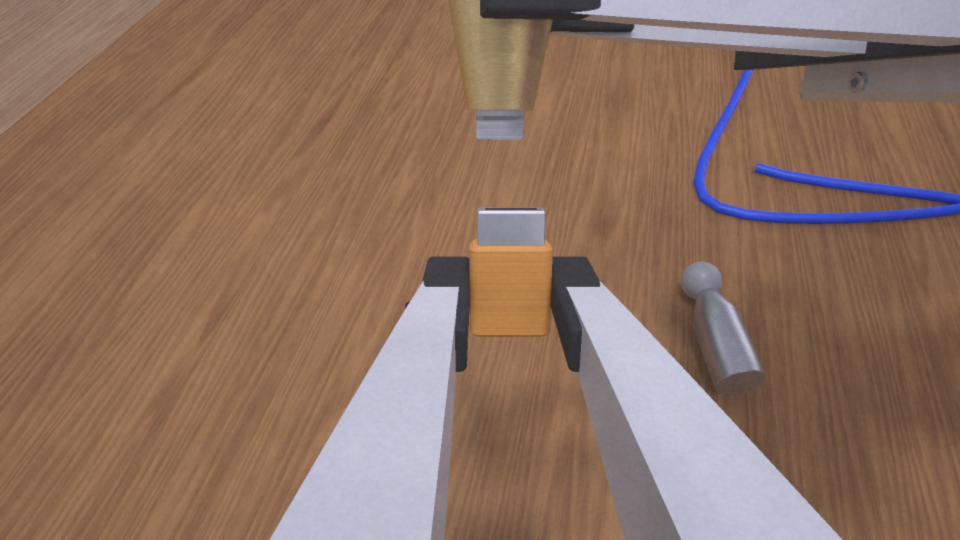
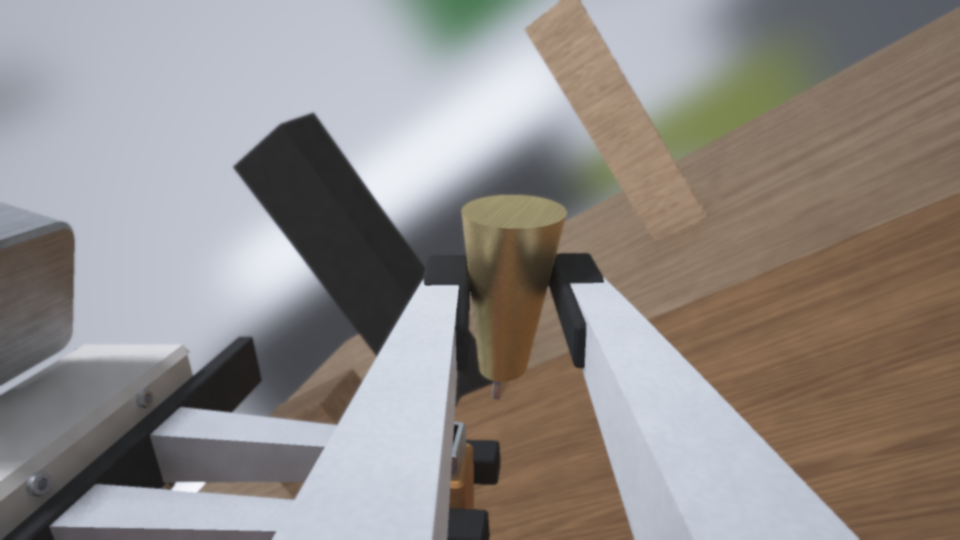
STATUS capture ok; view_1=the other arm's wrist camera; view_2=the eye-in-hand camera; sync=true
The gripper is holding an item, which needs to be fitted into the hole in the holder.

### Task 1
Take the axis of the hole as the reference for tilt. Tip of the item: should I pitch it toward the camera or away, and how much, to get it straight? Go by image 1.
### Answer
Away, 3.9°
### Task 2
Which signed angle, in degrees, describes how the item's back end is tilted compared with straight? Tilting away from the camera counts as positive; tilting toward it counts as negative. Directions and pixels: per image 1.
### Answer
+3.9°
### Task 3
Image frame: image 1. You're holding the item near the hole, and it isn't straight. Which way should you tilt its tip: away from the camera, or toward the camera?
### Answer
away
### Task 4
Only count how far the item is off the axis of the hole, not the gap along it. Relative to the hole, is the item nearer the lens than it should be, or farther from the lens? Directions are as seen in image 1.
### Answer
Farther
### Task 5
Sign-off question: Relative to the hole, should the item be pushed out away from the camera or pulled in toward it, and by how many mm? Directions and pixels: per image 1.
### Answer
In toward the camera, 11 mm
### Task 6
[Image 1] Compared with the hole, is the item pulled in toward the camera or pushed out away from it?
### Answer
Pushed out
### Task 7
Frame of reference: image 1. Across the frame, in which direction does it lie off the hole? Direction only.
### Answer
left
